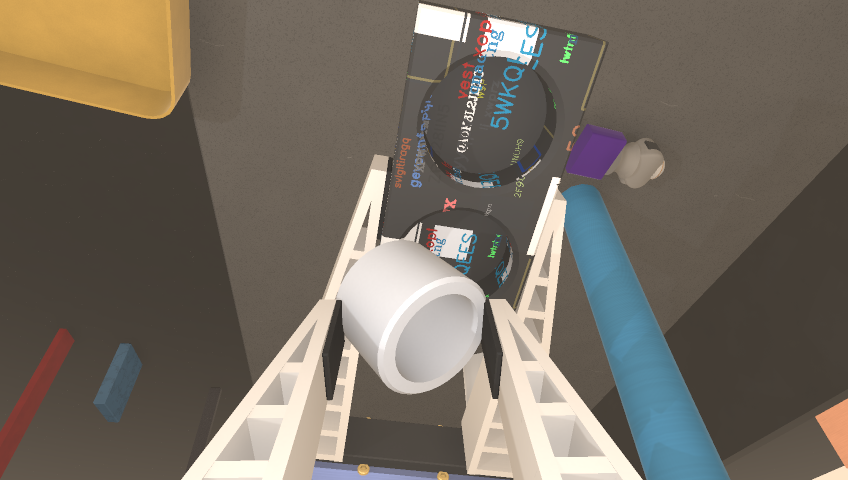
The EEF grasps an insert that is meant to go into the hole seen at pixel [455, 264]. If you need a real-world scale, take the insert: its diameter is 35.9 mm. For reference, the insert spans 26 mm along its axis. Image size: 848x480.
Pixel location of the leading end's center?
(389, 294)
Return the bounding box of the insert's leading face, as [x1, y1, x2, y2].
[335, 240, 437, 345]
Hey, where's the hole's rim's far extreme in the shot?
(455, 310)
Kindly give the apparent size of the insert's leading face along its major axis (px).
119
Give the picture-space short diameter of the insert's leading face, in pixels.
85
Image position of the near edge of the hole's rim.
(456, 212)
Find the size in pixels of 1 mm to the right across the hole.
3.1
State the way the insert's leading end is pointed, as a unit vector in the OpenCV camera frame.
[-0.56, -0.38, 0.73]
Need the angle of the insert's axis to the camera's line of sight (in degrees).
43
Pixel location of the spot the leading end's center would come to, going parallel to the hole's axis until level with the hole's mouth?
(391, 273)
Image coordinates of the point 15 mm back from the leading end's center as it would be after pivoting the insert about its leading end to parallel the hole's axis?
(387, 326)
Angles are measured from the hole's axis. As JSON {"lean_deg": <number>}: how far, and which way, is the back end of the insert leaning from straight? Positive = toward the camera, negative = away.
{"lean_deg": 2}
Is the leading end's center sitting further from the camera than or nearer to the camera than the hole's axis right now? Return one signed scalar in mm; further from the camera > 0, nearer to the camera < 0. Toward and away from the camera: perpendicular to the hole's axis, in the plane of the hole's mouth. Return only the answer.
3
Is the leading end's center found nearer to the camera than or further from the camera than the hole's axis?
further
